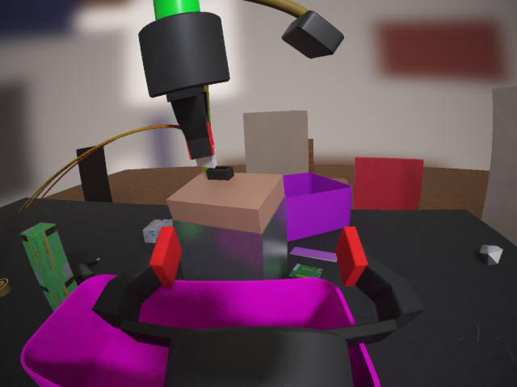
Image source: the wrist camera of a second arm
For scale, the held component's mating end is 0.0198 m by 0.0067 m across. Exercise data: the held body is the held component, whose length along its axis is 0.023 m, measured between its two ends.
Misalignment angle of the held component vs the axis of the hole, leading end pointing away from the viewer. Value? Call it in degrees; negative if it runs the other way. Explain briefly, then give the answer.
If it were straight, the held component would be seen about 72° from end-on
It's seen about 57° from end-on
Its tail end leans 72 - 57 = 15° toward the viewer, so its leading end points away from the viewer
Answer: +15
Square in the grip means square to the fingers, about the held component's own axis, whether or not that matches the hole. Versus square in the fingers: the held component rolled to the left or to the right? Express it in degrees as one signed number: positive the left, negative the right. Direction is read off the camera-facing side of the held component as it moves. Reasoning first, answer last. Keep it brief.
Across its leading end, its midline runs from (199, 164) to (215, 166)
Square in the fingers, that would run from (197, 167) to (216, 163)
So it's rolled about 30° to the left
Answer: +30
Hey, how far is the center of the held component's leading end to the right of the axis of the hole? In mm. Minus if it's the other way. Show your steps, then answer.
Leading end at (207, 165), hole at (218, 168)
Gap along the axis ≈ 2.4 mm
Pushed straight in, it lands at (207, 167)
Its miss has a component of 10.8 px to the left
Scale that way ≈ 0.99 px/mm
Offset = 10.8 / 0.99 = 10.9 mm
Answer: -10.9
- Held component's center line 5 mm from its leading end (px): (206, 161)
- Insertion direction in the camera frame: [0.13, 0.88, 0.46]
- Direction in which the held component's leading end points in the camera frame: [0.07, 0.74, 0.67]
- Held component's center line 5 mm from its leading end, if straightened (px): (206, 160)
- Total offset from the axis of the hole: 14.3 mm
